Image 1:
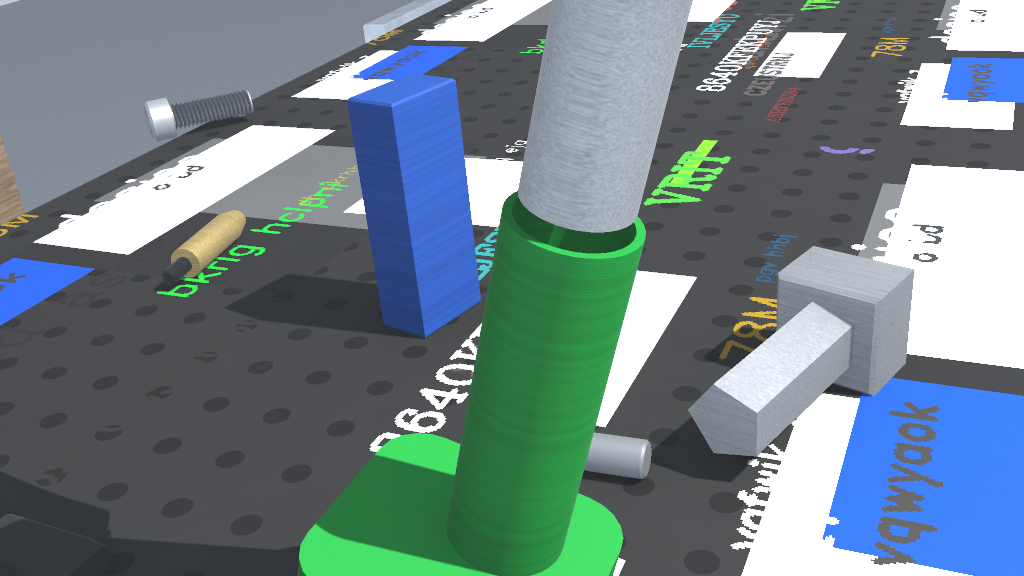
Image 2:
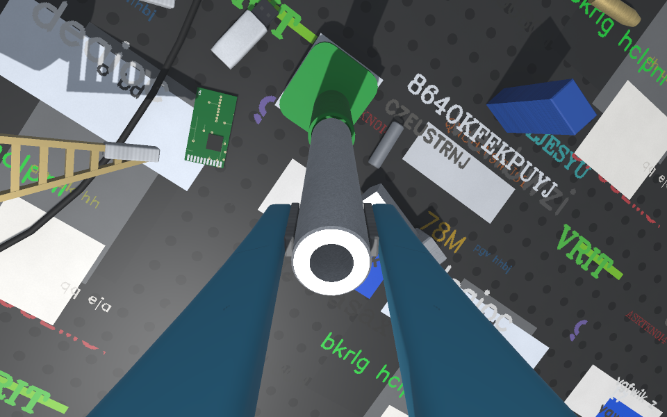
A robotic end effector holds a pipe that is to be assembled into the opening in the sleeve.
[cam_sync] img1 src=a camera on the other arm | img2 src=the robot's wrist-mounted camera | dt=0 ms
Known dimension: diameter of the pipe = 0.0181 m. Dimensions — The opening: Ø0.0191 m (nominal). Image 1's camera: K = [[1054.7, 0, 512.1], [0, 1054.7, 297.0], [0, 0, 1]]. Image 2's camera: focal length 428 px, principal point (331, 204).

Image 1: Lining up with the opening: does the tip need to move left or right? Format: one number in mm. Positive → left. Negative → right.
-0.1
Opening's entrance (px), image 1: (574, 219)
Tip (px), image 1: (577, 201)
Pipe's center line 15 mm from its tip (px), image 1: (598, 107)
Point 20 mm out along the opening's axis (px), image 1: (601, 96)
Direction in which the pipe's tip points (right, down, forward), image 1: [-0.16, 0.83, 0.54]
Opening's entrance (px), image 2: (331, 136)
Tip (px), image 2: (331, 137)
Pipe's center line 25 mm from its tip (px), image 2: (331, 153)
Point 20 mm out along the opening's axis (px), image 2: (331, 148)
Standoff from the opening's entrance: 3.3 mm
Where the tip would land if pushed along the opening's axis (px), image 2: (331, 136)
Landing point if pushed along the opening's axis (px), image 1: (573, 220)
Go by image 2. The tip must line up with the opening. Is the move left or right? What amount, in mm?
0.1 mm right
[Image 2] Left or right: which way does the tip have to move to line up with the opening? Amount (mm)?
0.1 mm right
